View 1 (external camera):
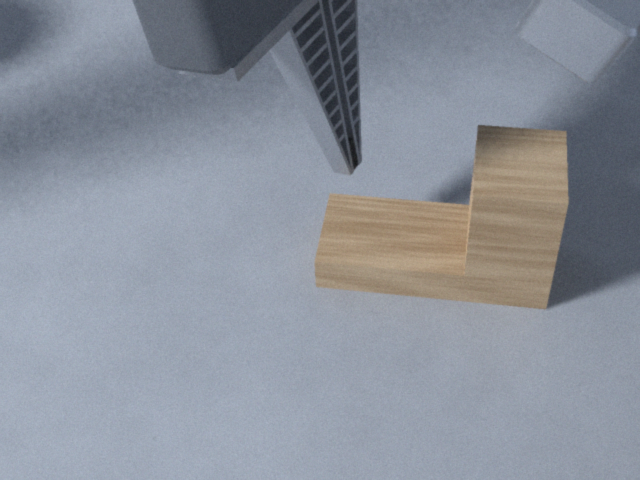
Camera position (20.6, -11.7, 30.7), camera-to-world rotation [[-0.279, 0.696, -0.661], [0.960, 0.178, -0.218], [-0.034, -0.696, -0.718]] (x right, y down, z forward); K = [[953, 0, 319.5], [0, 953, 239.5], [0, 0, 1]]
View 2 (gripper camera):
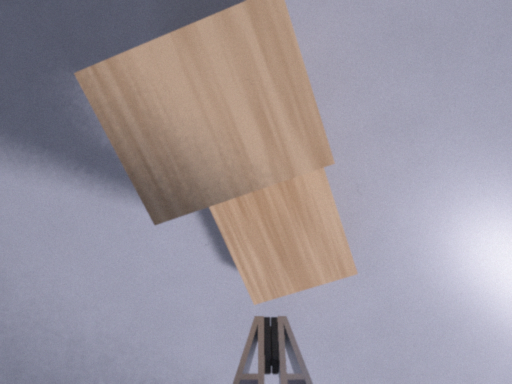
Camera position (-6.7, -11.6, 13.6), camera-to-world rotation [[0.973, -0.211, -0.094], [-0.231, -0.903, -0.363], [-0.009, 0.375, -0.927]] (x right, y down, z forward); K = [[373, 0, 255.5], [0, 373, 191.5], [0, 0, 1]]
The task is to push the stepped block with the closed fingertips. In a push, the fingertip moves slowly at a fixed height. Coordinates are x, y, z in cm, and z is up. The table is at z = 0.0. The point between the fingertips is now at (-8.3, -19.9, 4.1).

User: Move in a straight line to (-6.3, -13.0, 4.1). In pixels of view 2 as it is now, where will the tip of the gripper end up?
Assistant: (288, 94)

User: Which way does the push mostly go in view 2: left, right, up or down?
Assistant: up

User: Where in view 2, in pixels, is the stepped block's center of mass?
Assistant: (244, 143)

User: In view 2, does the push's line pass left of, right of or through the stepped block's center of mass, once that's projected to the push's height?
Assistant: Right of it

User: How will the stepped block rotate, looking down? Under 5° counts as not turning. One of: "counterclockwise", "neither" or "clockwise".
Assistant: counterclockwise
